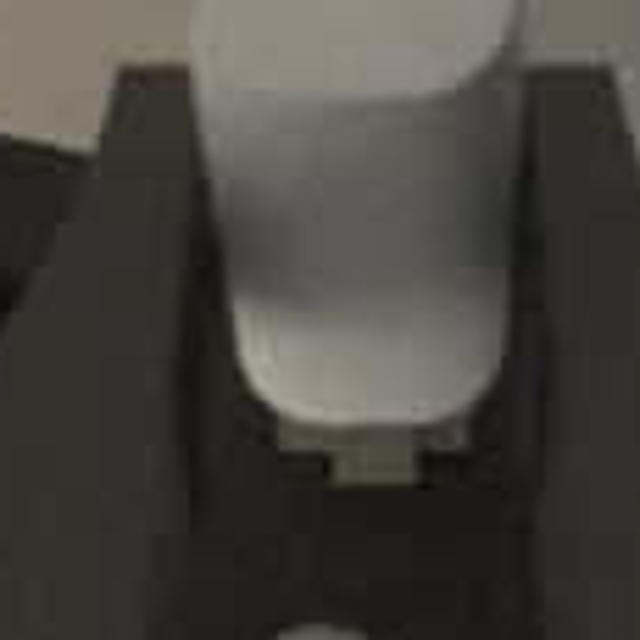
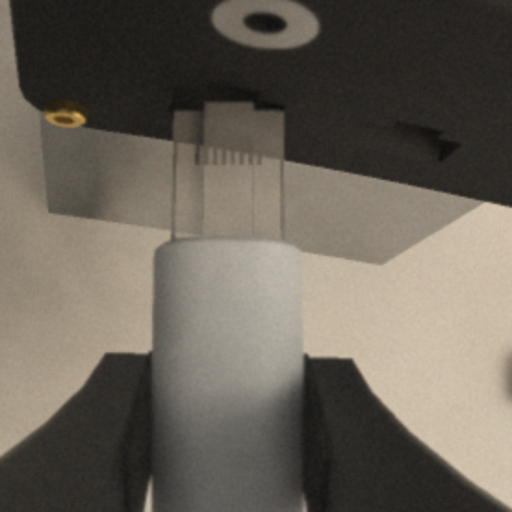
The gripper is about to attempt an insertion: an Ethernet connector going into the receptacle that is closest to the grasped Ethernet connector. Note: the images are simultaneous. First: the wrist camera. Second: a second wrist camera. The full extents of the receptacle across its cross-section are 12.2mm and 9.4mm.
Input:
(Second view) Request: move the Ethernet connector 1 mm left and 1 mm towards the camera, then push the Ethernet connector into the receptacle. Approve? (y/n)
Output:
No. That move goes the wrong way. Swing the Ethernet connector's rear end 6° left, pivoting on its tip. Twist it 10° clockwise, as seen from its rear end. Move the Ethernet connector 1 mm left and 1 mm away from the camera. Then slide it straight in.
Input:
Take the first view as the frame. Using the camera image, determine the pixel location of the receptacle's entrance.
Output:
(381, 398)
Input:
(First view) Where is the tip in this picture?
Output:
(375, 403)
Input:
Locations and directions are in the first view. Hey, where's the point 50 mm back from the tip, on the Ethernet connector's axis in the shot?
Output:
(358, 32)
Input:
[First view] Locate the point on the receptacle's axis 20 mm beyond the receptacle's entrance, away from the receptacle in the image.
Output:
(415, 281)
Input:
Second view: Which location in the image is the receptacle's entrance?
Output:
(225, 108)
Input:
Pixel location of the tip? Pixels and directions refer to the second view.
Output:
(228, 121)
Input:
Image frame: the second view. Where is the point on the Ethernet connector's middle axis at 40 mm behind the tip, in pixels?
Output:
(227, 491)
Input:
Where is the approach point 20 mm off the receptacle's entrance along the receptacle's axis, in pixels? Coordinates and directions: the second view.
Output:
(203, 280)
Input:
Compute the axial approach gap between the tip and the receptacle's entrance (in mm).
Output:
2 mm
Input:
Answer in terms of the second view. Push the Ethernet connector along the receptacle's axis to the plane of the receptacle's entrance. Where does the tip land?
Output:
(230, 104)
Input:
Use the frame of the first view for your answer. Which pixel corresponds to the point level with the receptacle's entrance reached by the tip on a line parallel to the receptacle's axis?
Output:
(372, 413)
